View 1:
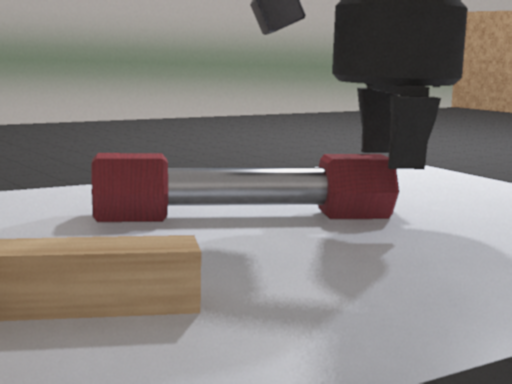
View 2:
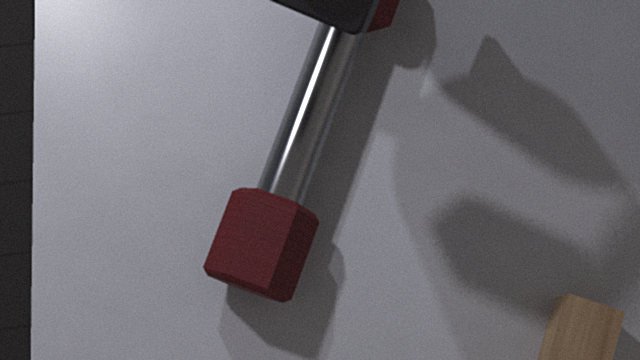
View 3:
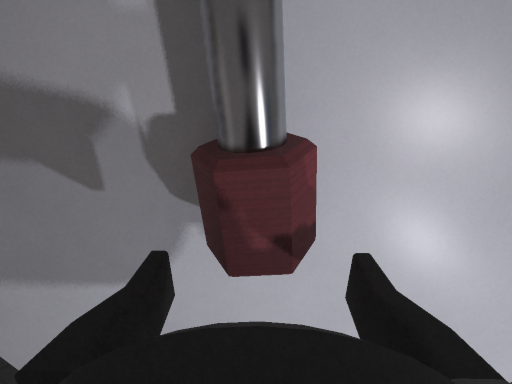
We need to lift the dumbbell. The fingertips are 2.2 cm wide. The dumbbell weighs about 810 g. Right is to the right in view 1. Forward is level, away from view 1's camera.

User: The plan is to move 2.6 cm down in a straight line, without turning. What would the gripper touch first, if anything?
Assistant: Nothing
